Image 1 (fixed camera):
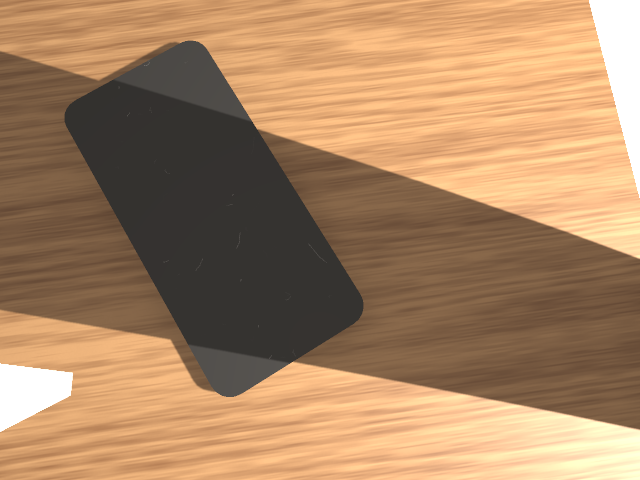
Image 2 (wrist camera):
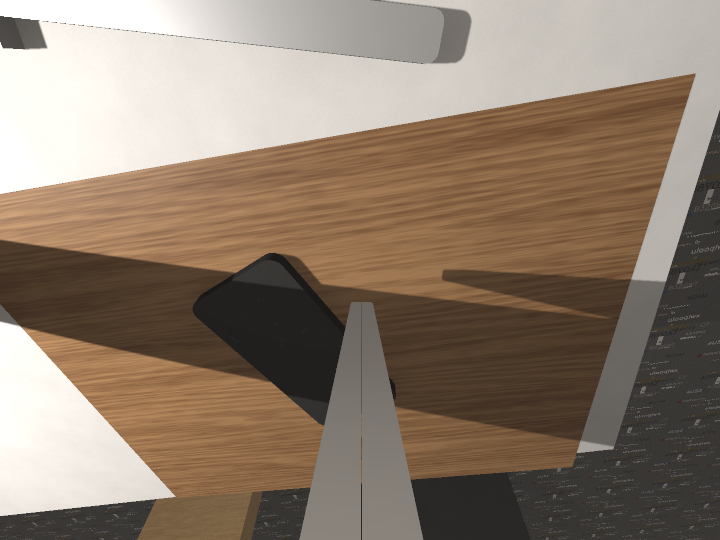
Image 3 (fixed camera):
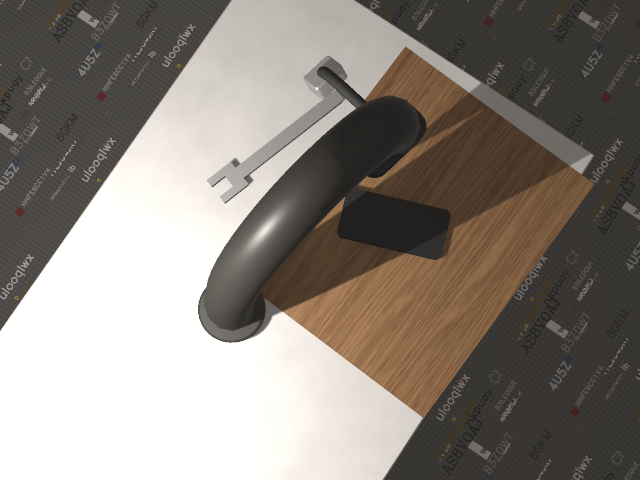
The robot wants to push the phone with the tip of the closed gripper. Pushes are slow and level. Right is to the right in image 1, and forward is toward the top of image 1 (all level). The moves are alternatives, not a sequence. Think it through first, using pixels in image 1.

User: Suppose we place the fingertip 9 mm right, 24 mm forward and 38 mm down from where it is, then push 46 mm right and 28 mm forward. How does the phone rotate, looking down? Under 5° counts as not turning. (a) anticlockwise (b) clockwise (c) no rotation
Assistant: Center of mass: (210, 210)
Path: (128, 316) to (242, 248)
Looking along the push, its line passes 22 mm right of the center of mass.
Pushing on the right turns it counterclockwise.
Answer: a

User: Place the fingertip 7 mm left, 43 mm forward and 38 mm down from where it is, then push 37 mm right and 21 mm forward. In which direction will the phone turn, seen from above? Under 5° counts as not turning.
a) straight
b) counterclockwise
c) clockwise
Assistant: Center of mass: (210, 210)
Path: (94, 271) to (184, 221)
Looking along the push, its line passes 1 mm left of the center of mass.
That leaves almost no lever to turn it.
Answer: a

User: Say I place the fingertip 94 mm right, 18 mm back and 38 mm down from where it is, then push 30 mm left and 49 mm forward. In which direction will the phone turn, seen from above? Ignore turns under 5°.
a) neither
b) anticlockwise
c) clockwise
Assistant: Center of mass: (210, 210)
Path: (335, 422) to (262, 297)
The line of the push goes through the center of mass.
That leaves almost no lever to turn it.
Answer: a

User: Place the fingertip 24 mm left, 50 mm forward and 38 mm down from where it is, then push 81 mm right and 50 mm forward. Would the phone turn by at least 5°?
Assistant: Center of mass: (210, 210)
Path: (55, 255) to (250, 144)
Looking along the push, its line passes 17 mm left of the center of mass.
Pushing on the left turns it clockwise.
Answer: Yes

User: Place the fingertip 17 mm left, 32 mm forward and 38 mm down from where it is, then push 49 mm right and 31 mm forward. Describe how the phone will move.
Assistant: Center of mass: (210, 210)
Path: (67, 297) to (189, 225)
Looking along the push, its line passes 1 mm right of the center of mass.
That leaves almost no lever to turn it.
Answer: It slides along with almost no turn.
